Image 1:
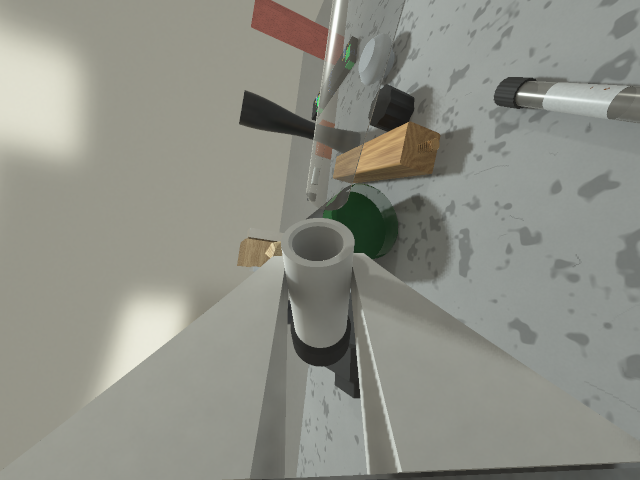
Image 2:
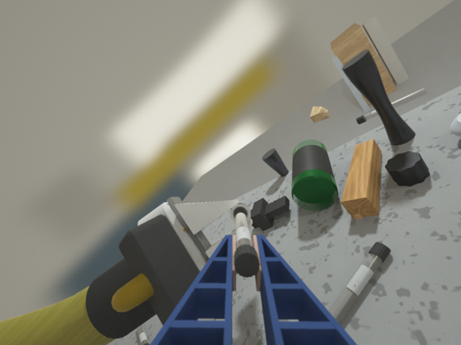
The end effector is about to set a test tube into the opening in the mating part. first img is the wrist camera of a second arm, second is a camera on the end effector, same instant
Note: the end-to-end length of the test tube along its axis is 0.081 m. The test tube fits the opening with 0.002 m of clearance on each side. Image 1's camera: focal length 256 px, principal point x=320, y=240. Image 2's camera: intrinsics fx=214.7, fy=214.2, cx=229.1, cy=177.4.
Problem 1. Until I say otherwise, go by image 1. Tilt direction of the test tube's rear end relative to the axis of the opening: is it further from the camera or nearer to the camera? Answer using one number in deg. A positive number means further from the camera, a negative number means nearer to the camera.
-5
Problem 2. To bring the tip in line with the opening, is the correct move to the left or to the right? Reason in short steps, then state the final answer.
Tip at x=326, y=197, opening at x=317, y=239
Gap along the axis ≈ 12.5 mm
Pushed straight in, it lands at x=326, y=243
Its miss has a component of 8.9 px to the right
Scale that way ≈ 4.22 px/mm
Offset = 8.9 / 4.22 = 2.1 mm
Answer: left
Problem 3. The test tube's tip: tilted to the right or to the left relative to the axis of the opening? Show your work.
Tip at x=326, y=197
20 mm back along its center line: x=349, y=89
If it were straight, that would be at x=325, y=84
The difference has a component of 23.0 px to the right
At about 6.74 px/mm, that's 23.0 / 6.74 = 3.4 mm
Its rear end leans asin(3.4 / 20) = 10° that way, so its tip points to the left
Answer: left
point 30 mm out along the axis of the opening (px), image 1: x=312, y=100
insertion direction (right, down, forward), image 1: [0.02, 0.75, 0.67]
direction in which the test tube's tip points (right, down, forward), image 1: [-0.15, 0.67, 0.72]
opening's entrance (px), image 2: x=240, y=214
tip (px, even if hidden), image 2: x=240, y=217
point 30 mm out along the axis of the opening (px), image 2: x=240, y=215
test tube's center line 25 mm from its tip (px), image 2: x=241, y=226
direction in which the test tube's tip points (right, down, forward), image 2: [0.02, -0.05, 1.00]
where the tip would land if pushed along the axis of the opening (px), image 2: x=240, y=217
